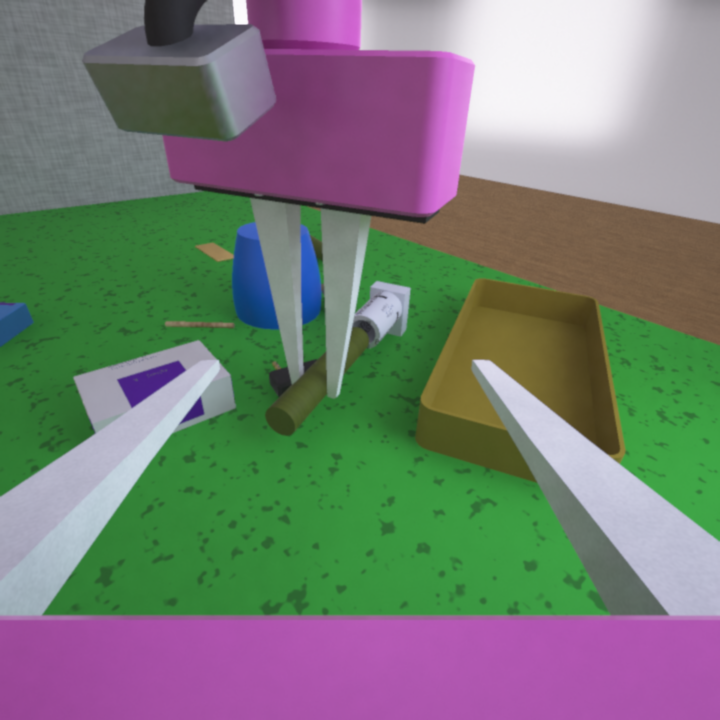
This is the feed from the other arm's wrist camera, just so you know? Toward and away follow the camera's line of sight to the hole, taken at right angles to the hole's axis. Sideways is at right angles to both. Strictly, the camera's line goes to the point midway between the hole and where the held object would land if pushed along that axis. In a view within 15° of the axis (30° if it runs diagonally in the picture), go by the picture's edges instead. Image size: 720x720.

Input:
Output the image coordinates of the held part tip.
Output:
(357, 338)

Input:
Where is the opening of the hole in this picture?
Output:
(363, 332)

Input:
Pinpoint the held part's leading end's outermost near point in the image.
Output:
(364, 331)

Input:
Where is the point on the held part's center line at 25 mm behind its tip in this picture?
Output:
(343, 353)

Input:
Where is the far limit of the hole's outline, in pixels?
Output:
(355, 340)

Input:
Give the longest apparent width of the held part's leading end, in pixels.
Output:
26

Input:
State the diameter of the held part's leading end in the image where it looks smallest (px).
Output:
21

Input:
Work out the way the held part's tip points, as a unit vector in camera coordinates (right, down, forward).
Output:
[0.41, -0.48, 0.78]

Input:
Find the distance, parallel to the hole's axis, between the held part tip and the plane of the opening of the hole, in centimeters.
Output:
1.2 cm

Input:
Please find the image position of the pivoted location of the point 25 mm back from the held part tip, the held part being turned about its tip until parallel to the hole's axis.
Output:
(343, 353)

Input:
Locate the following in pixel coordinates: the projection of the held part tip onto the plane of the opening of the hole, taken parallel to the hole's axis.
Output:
(363, 332)

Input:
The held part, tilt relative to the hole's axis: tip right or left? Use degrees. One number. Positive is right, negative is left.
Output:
0

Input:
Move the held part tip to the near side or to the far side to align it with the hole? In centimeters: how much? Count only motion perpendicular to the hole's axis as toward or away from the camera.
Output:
0.0 cm

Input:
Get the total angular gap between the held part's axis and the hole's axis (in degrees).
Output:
0
